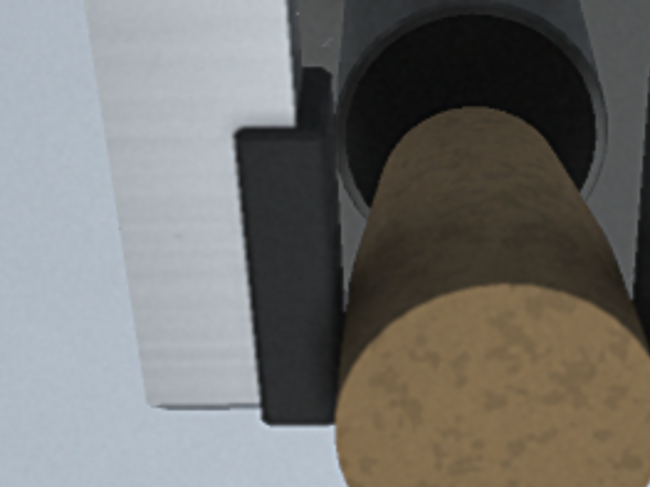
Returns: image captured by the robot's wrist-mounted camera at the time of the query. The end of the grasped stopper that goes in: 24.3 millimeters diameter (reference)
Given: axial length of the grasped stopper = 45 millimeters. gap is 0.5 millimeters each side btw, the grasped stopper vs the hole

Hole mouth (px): [470, 141]
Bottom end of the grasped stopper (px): [471, 198]
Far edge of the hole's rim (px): [479, 255]
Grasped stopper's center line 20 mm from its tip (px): [482, 290]
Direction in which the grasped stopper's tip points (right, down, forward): [-0.03, -0.62, 0.78]
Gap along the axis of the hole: 3.9 mm
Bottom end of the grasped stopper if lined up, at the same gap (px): [472, 157]
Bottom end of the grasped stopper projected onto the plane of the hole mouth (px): [470, 181]
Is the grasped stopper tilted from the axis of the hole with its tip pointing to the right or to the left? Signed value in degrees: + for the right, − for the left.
-1
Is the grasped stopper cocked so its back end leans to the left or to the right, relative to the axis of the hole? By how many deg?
1° right
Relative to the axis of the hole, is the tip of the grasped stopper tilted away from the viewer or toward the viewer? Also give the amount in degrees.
1° away
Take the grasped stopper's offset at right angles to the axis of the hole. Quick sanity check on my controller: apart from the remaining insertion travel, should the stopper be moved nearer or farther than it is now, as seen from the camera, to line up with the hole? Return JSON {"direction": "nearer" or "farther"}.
{"direction": "nearer"}
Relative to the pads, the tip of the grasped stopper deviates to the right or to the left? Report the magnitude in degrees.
1° left
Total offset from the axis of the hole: 4.3 mm
